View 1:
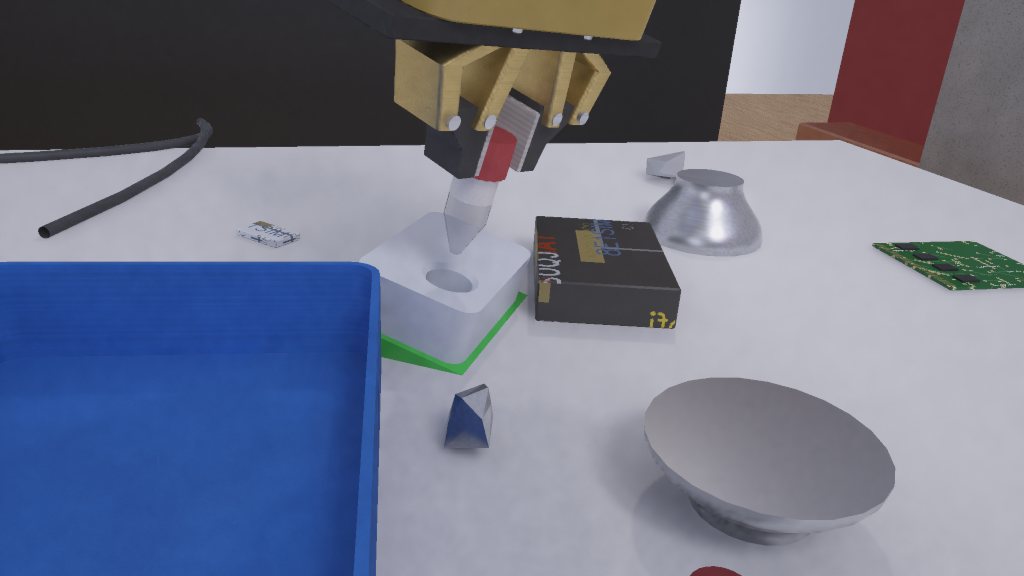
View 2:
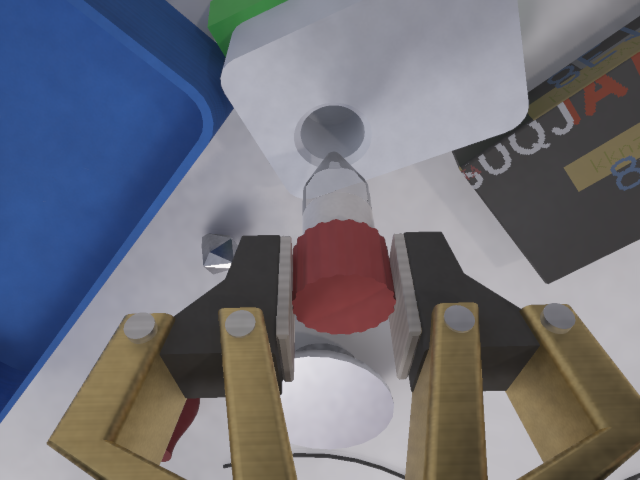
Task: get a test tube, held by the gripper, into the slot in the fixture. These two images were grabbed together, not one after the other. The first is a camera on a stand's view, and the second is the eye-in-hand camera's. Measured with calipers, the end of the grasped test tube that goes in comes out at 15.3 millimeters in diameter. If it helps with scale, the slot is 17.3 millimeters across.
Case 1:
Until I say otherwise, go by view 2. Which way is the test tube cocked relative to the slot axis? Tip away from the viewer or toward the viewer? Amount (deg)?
0°
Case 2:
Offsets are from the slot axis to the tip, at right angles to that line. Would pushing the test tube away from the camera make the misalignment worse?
No
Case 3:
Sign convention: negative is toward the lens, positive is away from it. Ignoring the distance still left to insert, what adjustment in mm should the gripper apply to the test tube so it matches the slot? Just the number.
1
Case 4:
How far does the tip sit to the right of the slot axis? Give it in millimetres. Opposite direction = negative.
0
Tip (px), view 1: [455, 252]
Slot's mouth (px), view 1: [450, 277]
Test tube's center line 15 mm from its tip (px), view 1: [466, 214]
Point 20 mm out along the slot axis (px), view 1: [464, 227]
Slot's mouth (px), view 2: [332, 137]
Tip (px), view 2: [333, 157]
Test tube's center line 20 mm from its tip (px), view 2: [337, 212]
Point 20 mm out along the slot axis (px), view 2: [336, 186]
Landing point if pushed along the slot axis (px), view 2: [331, 135]
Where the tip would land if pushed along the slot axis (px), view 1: [448, 276]
